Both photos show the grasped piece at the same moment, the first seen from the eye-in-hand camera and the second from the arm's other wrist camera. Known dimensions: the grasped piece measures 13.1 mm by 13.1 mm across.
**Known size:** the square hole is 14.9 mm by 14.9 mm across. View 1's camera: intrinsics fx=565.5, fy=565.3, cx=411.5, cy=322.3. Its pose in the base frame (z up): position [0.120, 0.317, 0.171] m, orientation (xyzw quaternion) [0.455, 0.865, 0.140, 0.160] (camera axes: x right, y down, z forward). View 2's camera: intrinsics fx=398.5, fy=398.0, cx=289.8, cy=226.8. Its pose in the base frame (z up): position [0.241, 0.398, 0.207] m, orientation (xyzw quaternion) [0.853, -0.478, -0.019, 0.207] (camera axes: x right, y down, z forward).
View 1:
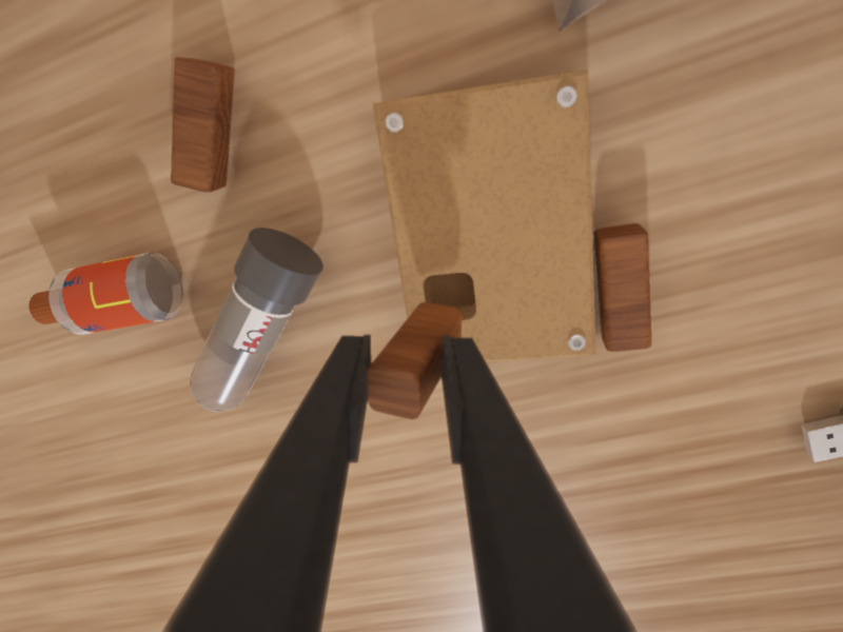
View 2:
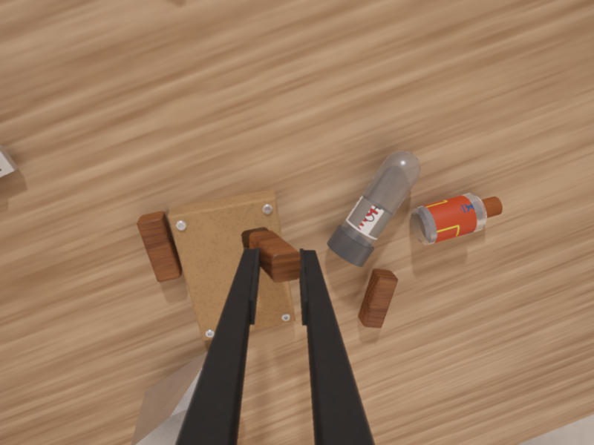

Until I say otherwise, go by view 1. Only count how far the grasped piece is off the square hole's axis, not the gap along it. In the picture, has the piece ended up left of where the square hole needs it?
Yes
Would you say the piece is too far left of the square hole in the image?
Yes
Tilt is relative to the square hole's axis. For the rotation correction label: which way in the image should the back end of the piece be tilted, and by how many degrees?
Right, 11°
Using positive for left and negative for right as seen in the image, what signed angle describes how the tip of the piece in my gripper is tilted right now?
-11°
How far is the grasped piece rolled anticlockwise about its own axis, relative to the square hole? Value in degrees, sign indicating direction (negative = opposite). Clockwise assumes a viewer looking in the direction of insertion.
-9
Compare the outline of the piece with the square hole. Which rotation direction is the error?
Clockwise
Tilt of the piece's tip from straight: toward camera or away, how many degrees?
Toward, 9°
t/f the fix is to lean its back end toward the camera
true
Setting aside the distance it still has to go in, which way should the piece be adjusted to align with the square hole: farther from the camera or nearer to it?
Nearer
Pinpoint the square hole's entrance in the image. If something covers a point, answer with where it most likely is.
[449, 297]
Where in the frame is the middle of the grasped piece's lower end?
[439, 324]
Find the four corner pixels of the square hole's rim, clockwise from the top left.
[421, 276], [472, 271], [477, 319], [428, 322]
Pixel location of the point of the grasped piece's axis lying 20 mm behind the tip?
[414, 361]
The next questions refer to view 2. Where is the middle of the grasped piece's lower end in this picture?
[261, 243]
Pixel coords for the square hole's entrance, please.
[256, 241]
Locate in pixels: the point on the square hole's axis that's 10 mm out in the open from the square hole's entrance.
[258, 249]
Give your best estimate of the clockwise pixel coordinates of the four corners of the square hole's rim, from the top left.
[240, 231], [268, 225], [272, 251], [245, 256]
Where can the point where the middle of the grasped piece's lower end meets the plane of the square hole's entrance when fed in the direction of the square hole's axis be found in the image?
[259, 234]
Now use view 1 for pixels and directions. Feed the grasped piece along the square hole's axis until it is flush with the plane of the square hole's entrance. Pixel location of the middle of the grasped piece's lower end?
[443, 309]
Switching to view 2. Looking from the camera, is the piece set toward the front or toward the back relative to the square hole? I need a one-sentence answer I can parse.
It is set toward the front.
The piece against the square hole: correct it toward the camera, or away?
away
